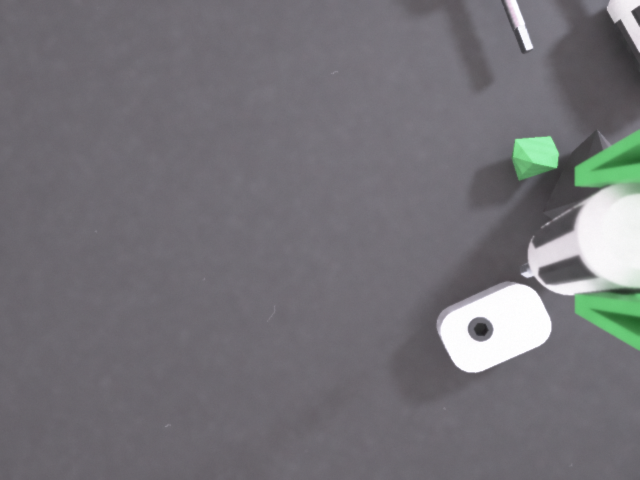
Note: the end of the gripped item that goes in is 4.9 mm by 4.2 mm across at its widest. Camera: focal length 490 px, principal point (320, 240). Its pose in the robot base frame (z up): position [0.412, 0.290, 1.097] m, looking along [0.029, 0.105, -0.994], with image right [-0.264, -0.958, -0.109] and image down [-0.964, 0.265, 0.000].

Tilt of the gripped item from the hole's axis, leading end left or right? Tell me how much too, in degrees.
Right, 3°
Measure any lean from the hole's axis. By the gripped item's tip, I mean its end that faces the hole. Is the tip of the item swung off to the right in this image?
Yes.
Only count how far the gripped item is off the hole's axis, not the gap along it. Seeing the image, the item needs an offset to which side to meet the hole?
The left
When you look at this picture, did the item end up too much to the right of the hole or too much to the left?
right
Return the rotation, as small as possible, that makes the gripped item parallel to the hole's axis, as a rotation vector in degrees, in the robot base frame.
[1, -9, 0]
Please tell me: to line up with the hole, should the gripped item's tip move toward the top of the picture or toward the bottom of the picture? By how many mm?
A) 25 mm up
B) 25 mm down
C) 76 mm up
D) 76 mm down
B
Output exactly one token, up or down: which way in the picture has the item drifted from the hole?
up
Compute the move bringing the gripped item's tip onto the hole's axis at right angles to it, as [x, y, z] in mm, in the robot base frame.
[-21.0, 16.0, 0.0]
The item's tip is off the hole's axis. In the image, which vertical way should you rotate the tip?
Up
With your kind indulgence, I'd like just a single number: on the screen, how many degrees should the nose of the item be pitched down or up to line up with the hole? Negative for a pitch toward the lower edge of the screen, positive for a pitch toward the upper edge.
+8°
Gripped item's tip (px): (526, 270)
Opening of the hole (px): (481, 329)
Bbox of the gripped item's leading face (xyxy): [519, 263, 533, 277]
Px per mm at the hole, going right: 2.6
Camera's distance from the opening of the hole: 20.4 cm
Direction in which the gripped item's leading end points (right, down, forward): [0.16, 0.14, 0.98]
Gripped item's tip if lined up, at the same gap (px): (496, 342)
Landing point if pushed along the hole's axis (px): (507, 266)
